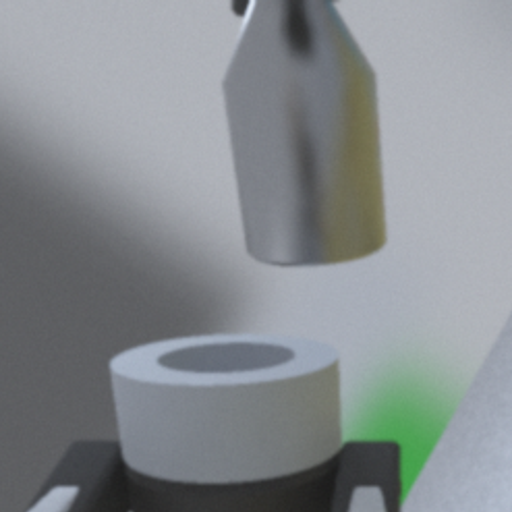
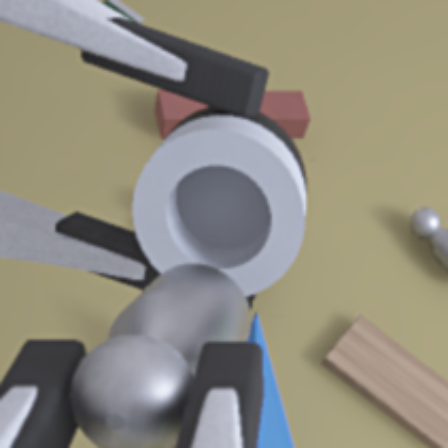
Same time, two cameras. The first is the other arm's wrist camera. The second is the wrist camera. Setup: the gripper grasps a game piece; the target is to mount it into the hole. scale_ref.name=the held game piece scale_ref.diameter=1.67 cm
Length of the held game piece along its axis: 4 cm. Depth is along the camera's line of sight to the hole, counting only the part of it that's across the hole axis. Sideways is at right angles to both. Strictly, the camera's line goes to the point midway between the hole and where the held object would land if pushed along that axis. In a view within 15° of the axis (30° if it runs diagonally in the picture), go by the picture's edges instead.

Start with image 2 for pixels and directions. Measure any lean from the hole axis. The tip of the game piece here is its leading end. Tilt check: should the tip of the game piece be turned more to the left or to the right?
left
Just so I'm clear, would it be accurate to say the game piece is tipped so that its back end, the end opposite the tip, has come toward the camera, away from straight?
Yes
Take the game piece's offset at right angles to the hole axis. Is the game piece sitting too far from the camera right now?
Yes
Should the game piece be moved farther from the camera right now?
No
